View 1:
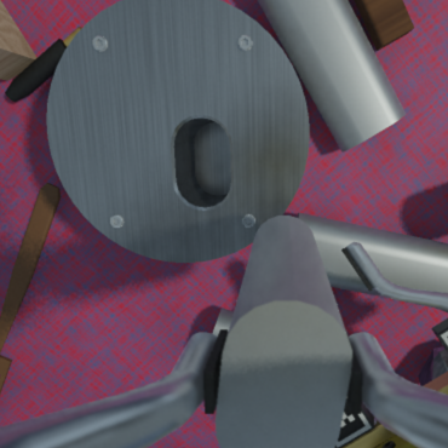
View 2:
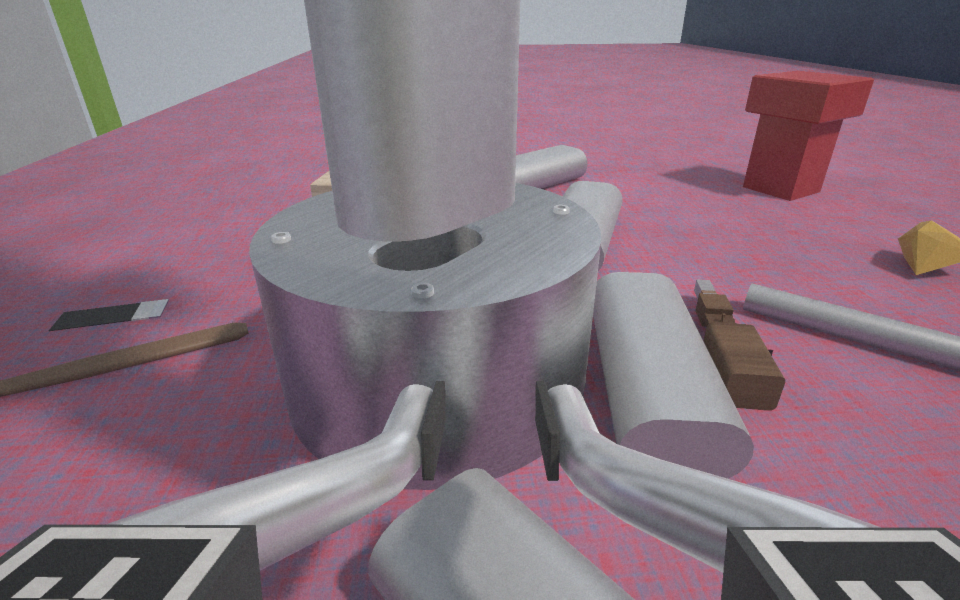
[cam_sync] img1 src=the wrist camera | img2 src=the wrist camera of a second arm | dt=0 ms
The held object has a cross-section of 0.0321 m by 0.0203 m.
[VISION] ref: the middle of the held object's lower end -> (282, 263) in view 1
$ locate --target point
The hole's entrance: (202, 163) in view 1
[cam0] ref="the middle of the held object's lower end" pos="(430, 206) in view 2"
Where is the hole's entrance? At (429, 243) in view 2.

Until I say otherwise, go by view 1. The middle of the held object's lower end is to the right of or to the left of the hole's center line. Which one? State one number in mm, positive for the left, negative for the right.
-29.3

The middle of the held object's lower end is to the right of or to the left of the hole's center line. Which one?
right

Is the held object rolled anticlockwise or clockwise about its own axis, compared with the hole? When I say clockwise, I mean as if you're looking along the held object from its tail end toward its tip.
clockwise

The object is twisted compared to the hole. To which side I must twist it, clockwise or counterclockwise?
Counterclockwise

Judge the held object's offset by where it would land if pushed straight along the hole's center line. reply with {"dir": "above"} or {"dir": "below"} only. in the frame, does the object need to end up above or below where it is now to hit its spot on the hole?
{"dir": "above"}

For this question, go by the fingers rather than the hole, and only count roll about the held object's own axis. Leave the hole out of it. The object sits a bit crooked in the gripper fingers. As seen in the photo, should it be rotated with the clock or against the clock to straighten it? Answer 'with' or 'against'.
against

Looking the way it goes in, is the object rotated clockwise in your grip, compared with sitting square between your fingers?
Yes

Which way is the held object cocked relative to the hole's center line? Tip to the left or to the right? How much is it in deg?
0°
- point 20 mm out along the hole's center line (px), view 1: (191, 167)
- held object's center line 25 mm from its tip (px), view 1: (282, 287)
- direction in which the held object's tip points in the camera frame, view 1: [0.01, -0.25, 0.97]
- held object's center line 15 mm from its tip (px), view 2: (425, 113)
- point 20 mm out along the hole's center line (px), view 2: (424, 166)
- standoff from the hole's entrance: 24.9 mm
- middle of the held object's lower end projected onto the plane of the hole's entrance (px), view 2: (437, 332)
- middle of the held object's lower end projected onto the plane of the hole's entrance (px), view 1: (282, 246)

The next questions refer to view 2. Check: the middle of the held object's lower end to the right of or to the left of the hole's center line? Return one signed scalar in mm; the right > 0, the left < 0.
0.7
